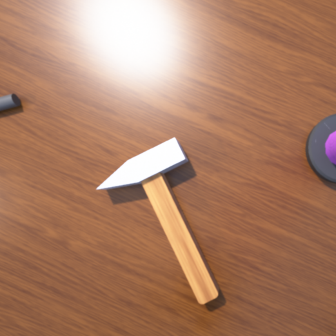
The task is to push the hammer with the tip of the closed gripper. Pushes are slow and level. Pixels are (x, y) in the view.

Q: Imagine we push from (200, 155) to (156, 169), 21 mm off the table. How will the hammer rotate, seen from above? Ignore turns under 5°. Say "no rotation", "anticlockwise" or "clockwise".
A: no rotation
